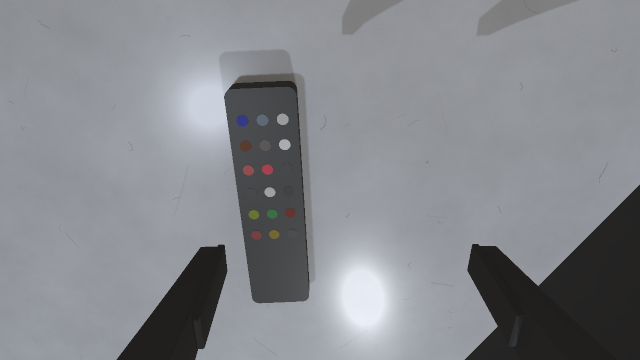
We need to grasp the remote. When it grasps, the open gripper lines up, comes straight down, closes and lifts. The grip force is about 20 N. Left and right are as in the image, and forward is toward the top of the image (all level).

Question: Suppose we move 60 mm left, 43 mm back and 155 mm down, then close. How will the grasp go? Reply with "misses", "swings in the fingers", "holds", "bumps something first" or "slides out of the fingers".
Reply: bumps something first

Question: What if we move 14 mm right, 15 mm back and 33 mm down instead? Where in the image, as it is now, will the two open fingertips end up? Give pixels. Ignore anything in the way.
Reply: (285, 238) and (468, 237)

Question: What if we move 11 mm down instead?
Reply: (233, 235) and (456, 235)
